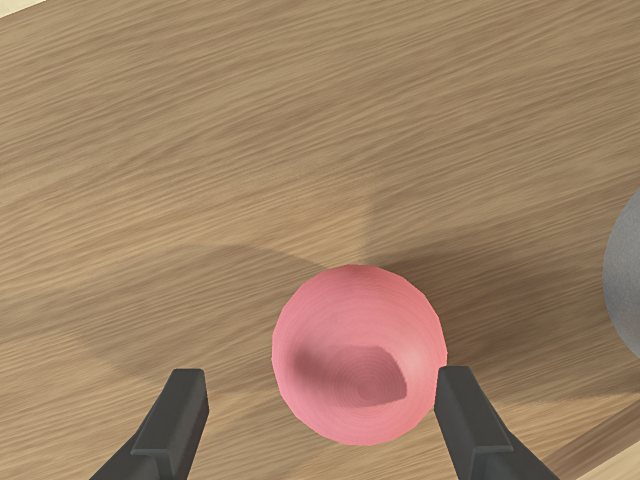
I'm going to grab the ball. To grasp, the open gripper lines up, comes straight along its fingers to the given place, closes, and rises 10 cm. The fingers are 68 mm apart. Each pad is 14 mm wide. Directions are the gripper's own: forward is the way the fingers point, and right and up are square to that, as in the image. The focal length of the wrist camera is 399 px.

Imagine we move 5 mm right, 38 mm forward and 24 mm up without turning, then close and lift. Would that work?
No.

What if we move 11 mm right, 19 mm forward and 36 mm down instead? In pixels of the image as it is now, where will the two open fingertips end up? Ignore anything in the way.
(259, 432) and (440, 430)

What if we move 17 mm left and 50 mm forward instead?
(198, 306) and (362, 305)

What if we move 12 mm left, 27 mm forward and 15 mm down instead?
(197, 373) and (379, 371)
